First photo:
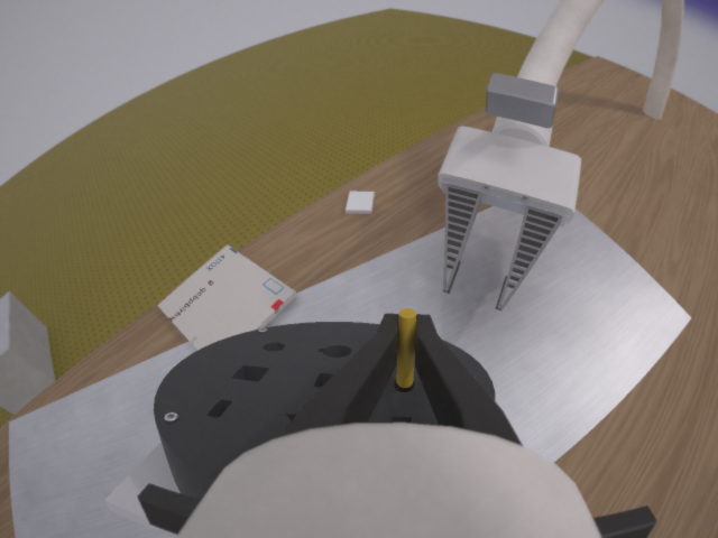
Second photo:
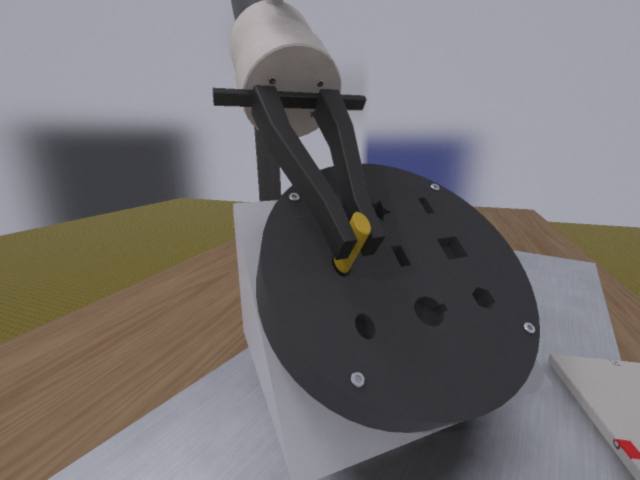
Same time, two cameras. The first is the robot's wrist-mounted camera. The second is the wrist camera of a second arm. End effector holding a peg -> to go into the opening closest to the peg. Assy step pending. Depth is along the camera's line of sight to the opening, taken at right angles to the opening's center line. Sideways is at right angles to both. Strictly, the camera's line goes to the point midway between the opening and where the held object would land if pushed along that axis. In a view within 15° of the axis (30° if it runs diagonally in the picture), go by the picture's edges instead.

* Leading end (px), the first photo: (404, 381)
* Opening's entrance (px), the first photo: (403, 384)
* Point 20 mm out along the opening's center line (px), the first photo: (405, 348)
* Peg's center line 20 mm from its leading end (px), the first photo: (406, 345)
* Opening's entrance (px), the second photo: (341, 265)
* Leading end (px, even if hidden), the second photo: (341, 262)
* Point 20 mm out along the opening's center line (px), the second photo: (351, 245)
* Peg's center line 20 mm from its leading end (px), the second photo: (351, 242)
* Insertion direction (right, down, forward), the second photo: [-0.23, 0.59, 0.78]
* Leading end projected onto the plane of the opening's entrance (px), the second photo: (340, 264)
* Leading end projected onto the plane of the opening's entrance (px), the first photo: (404, 384)
